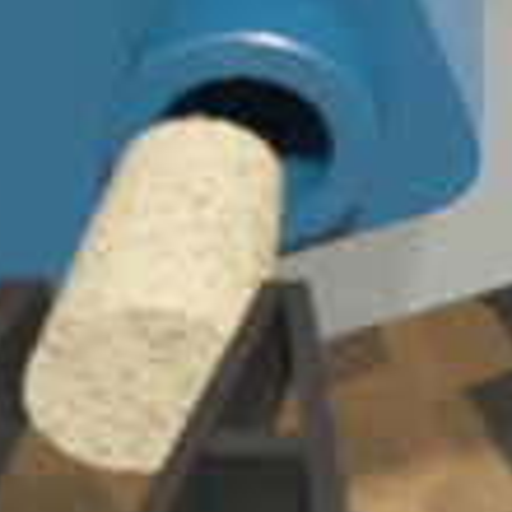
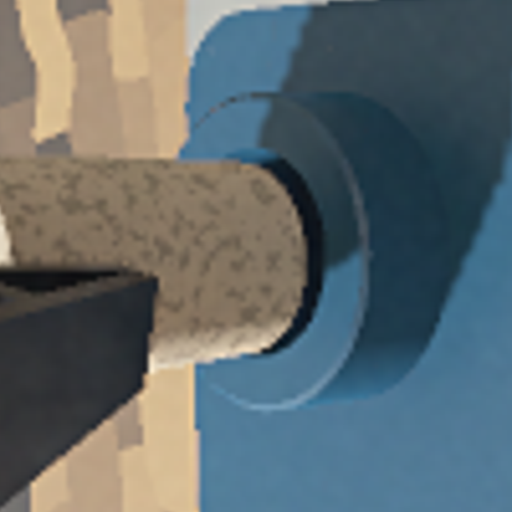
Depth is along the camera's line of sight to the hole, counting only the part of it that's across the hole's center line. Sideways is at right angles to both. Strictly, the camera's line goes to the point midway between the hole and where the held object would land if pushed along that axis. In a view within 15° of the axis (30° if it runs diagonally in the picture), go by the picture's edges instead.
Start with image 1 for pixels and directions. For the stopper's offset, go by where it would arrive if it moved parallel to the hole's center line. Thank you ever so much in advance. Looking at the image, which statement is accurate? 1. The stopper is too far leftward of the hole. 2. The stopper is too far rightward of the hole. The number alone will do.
1

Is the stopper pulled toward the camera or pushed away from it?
pushed

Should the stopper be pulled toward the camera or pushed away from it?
pulled
